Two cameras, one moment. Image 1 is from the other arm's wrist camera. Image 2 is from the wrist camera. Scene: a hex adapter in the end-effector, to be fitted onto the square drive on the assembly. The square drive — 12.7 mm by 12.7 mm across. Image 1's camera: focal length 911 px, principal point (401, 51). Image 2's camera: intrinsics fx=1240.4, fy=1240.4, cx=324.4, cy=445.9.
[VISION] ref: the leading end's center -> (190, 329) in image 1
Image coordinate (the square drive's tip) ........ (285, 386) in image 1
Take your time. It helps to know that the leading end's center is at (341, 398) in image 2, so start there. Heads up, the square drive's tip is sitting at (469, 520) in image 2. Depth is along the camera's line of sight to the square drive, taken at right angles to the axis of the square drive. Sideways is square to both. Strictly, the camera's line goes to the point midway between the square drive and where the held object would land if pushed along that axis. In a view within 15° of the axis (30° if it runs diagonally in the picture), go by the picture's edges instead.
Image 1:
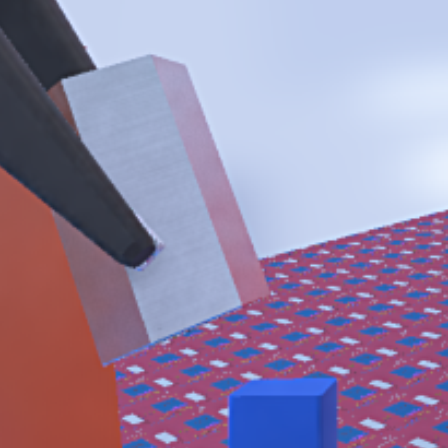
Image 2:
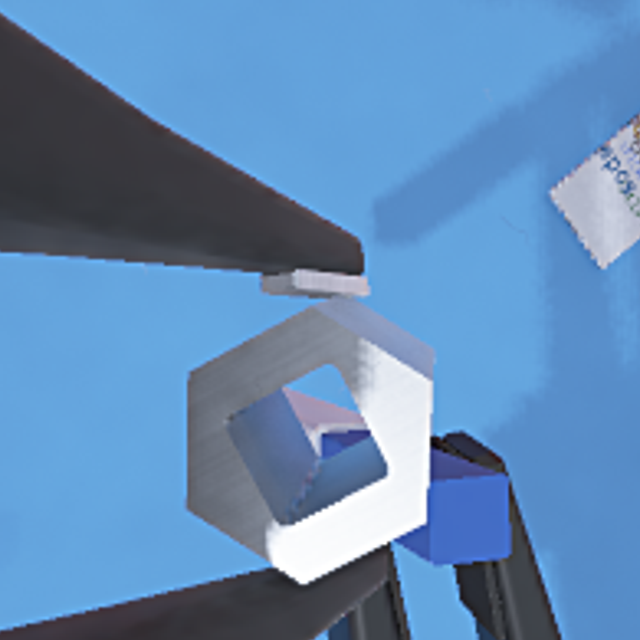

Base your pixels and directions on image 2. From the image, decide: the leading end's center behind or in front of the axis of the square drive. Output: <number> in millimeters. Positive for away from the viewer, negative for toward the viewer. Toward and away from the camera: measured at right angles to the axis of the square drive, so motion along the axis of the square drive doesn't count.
-27.3
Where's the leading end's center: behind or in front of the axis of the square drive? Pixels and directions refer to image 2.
in front
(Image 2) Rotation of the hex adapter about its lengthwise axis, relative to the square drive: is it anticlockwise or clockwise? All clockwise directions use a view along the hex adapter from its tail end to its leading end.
anticlockwise
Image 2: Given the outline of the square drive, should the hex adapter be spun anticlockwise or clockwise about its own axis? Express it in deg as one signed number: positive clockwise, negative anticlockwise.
26
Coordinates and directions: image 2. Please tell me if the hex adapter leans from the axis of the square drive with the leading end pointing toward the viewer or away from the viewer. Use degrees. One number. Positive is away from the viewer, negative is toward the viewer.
19
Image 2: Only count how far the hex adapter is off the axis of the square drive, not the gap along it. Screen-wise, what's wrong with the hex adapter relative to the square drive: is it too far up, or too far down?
It's too far up on the screen.
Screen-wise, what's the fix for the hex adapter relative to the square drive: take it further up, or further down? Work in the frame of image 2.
Take it further down on the screen.
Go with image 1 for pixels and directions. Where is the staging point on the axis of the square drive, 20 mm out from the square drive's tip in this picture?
(284, 239)
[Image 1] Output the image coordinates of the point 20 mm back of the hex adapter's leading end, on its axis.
(150, 215)
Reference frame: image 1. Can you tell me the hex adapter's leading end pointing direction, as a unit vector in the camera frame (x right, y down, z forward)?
[0.38, 0.90, -0.20]
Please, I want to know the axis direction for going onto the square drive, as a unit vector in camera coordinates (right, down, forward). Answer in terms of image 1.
[0.03, 0.98, -0.18]
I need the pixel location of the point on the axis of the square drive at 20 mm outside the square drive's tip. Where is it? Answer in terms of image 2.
(527, 548)
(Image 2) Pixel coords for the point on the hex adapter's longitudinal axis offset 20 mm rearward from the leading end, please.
(327, 417)
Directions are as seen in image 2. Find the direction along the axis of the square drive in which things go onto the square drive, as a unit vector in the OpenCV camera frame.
[-0.27, -0.13, 0.95]
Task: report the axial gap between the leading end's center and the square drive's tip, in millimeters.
5.5
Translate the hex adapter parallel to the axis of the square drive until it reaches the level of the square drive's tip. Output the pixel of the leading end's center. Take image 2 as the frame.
(330, 394)
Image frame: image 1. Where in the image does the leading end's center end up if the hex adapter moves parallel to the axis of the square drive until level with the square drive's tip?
(189, 364)
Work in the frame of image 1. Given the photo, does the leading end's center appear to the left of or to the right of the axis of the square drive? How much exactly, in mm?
14.1 mm left
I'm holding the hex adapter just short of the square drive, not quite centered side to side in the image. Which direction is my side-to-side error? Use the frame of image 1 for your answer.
Leftward.
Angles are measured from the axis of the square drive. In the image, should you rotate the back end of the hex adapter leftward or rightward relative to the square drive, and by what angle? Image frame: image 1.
Rightward, 20°
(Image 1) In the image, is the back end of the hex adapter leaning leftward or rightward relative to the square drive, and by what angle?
Leftward, 20°
